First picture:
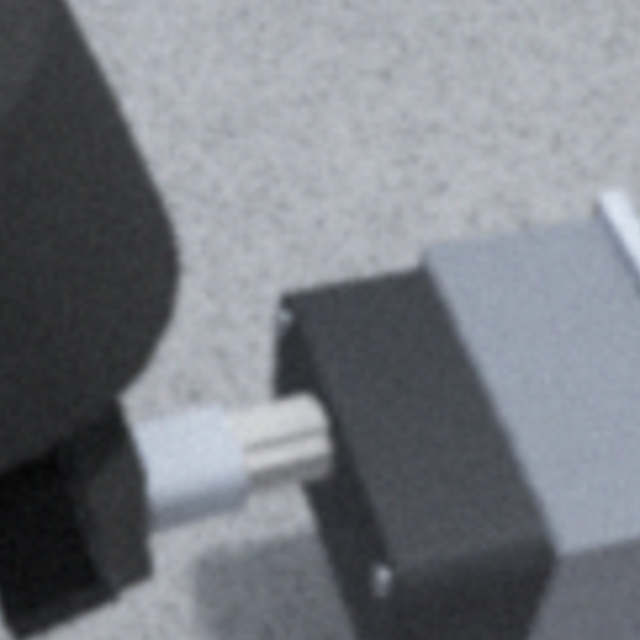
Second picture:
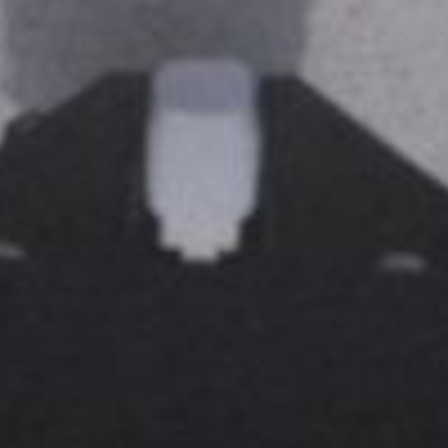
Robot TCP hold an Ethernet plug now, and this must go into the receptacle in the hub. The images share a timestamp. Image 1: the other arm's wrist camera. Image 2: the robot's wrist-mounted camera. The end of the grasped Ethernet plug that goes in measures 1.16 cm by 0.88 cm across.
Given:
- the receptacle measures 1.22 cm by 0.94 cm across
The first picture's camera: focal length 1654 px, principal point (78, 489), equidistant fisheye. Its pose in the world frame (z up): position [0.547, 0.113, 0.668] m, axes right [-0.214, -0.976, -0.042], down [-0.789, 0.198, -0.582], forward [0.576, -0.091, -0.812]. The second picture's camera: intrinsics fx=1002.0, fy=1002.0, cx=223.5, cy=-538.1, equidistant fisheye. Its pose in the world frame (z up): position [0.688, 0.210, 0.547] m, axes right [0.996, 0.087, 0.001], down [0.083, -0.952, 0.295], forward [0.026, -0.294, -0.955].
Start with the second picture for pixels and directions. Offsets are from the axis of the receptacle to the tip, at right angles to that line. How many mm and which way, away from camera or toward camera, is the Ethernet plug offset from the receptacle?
2.0 mm toward the camera.
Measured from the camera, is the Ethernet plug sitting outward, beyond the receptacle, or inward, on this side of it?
Inward
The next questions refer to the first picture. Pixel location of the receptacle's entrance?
(330, 461)
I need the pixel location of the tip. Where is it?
(320, 433)
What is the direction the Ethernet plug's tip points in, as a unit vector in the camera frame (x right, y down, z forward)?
[0.96, -0.25, 0.12]
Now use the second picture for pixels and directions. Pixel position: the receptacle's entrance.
(176, 221)
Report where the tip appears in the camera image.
(200, 232)
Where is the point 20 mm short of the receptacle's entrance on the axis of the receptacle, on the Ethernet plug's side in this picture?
(183, 163)
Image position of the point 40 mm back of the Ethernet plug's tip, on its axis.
(204, 103)
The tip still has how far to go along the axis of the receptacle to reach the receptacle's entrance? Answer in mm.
0.5 mm
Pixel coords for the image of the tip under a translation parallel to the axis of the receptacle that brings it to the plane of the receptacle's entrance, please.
(199, 233)
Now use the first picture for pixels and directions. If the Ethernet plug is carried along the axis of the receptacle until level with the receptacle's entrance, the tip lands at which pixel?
(323, 433)
